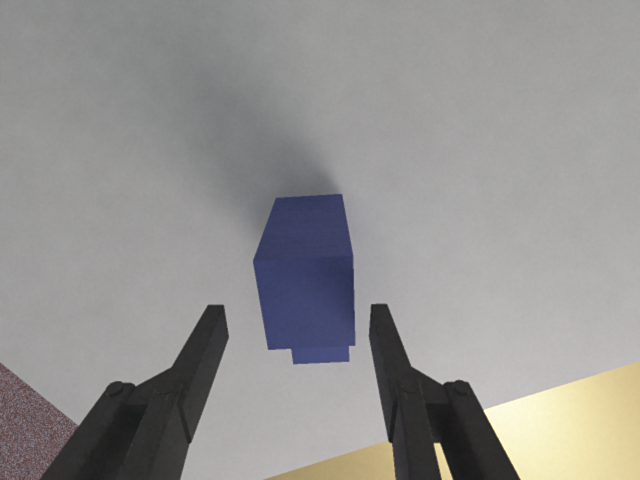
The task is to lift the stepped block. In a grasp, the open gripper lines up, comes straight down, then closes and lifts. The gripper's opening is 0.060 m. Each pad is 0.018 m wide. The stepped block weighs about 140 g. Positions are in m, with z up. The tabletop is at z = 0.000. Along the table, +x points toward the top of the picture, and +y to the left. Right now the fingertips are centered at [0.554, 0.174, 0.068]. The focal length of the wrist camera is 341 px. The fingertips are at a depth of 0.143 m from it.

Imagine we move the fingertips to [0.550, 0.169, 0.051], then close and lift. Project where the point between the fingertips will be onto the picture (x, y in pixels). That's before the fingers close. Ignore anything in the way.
[311, 304]

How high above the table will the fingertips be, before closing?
0.051 m

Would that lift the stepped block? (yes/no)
yes

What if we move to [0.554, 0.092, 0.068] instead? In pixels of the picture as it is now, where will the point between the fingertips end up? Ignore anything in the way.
[494, 321]

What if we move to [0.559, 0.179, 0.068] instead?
[285, 311]

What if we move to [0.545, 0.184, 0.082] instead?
[271, 360]
